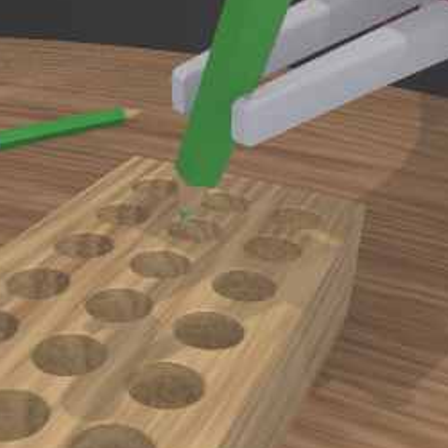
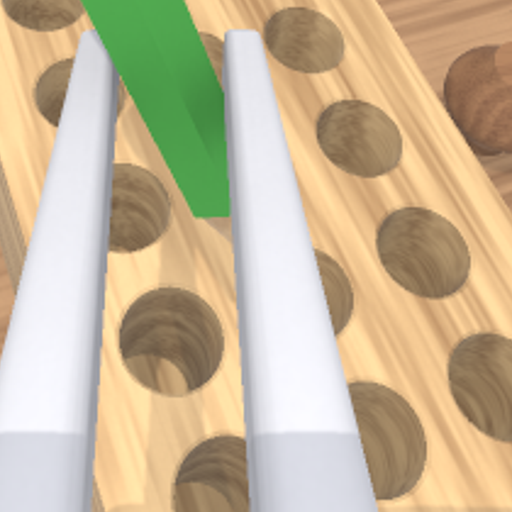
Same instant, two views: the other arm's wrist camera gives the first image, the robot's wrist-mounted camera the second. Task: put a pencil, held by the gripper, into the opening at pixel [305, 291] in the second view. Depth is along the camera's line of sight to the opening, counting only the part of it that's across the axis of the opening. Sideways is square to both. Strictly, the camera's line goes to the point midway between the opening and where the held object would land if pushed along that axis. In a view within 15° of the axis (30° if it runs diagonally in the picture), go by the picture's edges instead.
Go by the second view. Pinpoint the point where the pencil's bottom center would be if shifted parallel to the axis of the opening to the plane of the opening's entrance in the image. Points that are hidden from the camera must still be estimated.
(219, 322)
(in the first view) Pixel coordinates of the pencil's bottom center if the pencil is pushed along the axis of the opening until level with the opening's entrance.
(178, 319)
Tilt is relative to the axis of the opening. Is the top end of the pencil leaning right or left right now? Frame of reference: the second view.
Left
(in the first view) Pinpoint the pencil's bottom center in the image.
(182, 218)
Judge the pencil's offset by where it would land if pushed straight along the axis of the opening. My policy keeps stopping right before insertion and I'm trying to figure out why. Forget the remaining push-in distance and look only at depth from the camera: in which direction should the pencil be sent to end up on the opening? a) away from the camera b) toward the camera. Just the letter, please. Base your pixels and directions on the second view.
a
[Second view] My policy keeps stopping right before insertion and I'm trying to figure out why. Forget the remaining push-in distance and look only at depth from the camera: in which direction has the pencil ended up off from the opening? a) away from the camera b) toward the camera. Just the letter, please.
b
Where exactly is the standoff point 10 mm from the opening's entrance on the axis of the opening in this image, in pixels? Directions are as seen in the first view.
(118, 267)
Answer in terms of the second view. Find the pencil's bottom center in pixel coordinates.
(253, 257)
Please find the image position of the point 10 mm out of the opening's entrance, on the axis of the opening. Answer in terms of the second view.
(321, 268)
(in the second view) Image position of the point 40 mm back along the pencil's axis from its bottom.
(159, 59)
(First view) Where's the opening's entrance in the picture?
(119, 303)
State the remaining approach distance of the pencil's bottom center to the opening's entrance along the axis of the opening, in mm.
26.6 mm
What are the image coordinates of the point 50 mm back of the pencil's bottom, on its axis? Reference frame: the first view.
(242, 47)
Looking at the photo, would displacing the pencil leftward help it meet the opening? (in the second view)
No
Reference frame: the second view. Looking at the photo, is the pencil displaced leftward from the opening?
Yes
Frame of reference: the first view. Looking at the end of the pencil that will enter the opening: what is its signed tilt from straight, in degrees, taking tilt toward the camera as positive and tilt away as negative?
-26°
